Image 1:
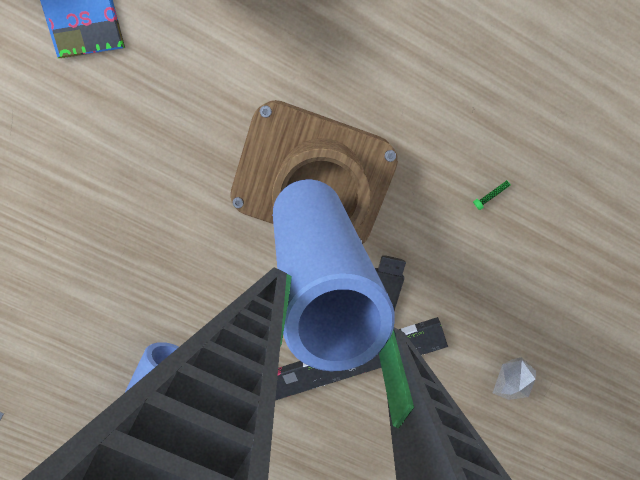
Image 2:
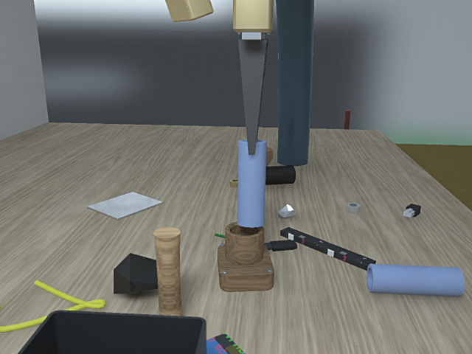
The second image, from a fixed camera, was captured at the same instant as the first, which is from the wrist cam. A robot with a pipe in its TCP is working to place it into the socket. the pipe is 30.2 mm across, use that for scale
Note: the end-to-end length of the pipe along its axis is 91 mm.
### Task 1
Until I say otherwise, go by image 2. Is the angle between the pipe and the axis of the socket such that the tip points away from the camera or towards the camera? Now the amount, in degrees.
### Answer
Towards, 8°
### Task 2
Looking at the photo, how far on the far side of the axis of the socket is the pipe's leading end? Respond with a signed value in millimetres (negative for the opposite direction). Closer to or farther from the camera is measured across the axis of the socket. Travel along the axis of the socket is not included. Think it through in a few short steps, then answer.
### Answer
Image 2: tip at [250, 223], socket at [244, 228]
Image 1: tip at [307, 213], socket at [321, 198]
Let g be the gap along the axis, d the offset away from image 2's camera, and s the offset to the right in image 2
s ≈ 6.8 mm
In image 2 it looks 5.8 mm out along the axis: 0.91 g + 0.41 d = 5.8
In image 1 it looks -5.7 mm across the axis (right is positive): 0.91 d - 0.42 s = -5.7
Solving: g = 7.8 mm, d = -3.1 mm
Answer: -3.1
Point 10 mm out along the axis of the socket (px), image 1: [321, 204]
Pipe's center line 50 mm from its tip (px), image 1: [321, 261]
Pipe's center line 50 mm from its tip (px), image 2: [251, 178]
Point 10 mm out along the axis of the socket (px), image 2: [244, 220]
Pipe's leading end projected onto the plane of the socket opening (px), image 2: [250, 229]
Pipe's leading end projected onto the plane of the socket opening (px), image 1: [308, 208]
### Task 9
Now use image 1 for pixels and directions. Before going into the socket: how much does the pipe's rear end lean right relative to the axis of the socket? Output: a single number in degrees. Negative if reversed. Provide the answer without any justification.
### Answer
7
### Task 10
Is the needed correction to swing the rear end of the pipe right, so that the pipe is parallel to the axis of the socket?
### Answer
No
